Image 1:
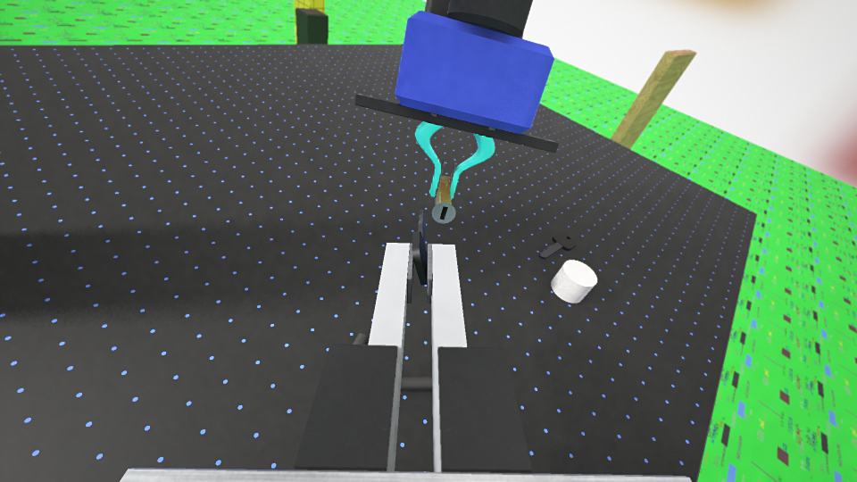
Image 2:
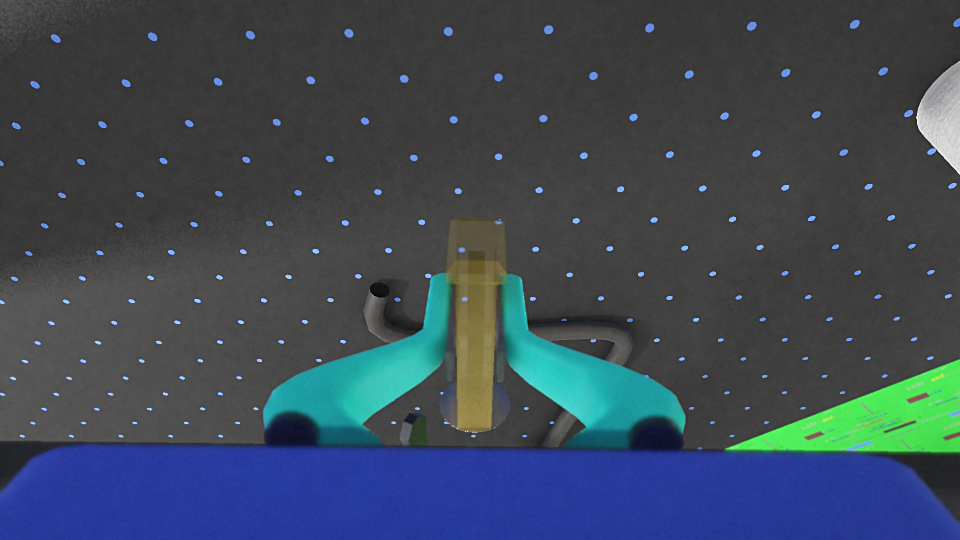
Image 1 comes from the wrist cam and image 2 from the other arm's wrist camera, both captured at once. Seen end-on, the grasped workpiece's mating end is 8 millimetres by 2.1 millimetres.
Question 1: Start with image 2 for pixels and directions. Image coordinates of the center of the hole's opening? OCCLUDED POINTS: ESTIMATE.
(474, 403)
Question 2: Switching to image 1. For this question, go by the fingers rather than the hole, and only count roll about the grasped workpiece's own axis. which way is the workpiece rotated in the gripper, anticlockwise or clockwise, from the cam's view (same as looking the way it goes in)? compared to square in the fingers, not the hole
anticlockwise
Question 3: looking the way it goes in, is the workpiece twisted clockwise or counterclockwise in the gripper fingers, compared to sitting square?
counterclockwise
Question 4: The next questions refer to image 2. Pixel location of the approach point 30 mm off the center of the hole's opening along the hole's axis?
(473, 491)
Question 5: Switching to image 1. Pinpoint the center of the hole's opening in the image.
(443, 213)
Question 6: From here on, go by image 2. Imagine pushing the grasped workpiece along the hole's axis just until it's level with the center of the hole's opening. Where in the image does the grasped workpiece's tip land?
(409, 404)
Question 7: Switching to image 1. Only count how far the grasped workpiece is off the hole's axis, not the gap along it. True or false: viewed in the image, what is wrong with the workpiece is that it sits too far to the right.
False
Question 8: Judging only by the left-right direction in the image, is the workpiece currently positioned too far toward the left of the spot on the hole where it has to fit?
Yes
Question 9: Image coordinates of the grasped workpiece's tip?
(422, 211)
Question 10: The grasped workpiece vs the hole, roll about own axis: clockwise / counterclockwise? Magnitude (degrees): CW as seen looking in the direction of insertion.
25 deg counterclockwise
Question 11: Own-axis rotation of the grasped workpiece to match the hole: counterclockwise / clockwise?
Clockwise
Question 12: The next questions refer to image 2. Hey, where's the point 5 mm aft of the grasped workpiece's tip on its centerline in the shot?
(412, 434)
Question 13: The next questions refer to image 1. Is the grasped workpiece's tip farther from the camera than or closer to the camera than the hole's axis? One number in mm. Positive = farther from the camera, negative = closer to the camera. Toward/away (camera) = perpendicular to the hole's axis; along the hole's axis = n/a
-3.8
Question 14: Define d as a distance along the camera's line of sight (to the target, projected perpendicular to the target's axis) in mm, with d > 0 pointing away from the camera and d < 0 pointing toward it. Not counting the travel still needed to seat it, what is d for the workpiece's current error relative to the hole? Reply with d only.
-3.8
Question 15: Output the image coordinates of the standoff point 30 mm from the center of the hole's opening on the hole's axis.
(446, 241)
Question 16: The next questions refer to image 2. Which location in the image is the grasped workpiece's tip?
(410, 418)
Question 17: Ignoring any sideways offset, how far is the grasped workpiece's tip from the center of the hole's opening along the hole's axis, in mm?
4.3 mm
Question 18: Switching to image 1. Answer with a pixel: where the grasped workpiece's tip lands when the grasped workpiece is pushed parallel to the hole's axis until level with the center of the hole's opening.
(422, 208)
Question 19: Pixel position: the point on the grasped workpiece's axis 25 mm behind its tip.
(421, 235)
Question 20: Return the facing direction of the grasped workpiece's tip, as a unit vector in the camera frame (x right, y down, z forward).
[0.00, -0.56, 0.83]
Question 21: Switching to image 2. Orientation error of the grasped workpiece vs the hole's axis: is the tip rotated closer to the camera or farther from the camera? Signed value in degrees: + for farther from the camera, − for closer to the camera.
0
